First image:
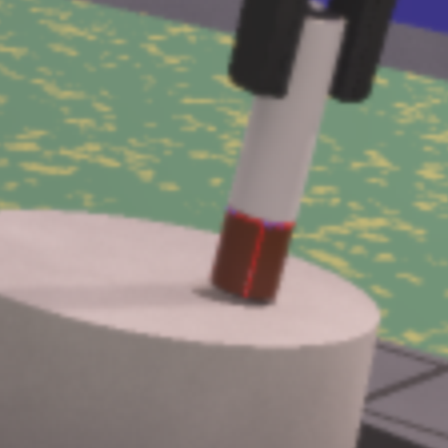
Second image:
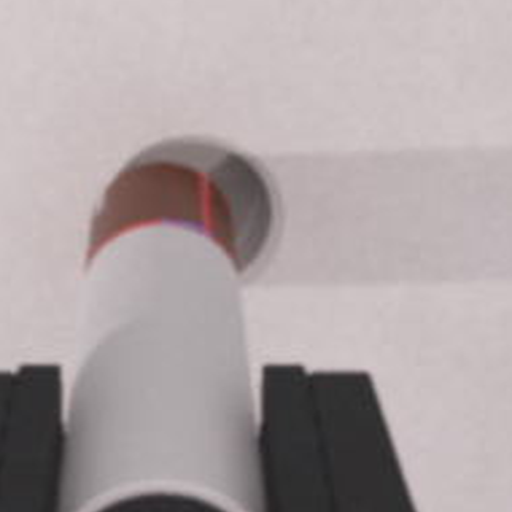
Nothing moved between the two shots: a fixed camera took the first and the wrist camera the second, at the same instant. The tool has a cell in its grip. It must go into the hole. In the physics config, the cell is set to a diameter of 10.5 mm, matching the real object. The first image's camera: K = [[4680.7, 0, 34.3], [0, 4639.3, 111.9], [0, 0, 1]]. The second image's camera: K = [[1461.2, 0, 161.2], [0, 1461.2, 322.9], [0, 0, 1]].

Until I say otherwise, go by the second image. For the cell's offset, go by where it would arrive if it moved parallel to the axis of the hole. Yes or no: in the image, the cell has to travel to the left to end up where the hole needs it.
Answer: No
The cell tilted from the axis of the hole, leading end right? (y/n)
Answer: Yes
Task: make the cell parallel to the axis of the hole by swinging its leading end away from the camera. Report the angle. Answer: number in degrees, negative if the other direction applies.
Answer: -2
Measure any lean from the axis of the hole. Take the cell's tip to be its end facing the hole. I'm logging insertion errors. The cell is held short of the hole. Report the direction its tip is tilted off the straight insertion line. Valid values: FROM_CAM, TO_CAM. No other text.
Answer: FROM_CAM
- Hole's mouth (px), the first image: (230, 293)
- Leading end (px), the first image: (242, 289)
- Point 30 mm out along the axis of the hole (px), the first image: (266, 101)
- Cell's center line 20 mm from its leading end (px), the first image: (273, 163)
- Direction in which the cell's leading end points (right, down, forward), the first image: [-0.22, 0.95, 0.22]
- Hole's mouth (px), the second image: (193, 222)
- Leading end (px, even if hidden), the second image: (161, 227)
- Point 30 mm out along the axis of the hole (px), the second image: (227, 439)
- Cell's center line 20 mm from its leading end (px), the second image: (161, 349)
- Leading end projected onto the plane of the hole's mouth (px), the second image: (161, 225)
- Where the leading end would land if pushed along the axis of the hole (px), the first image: (242, 292)
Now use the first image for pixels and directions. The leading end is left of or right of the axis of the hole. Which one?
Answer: Right
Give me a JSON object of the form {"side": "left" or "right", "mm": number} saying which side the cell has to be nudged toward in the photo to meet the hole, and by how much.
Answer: {"side": "left", "mm": 2}
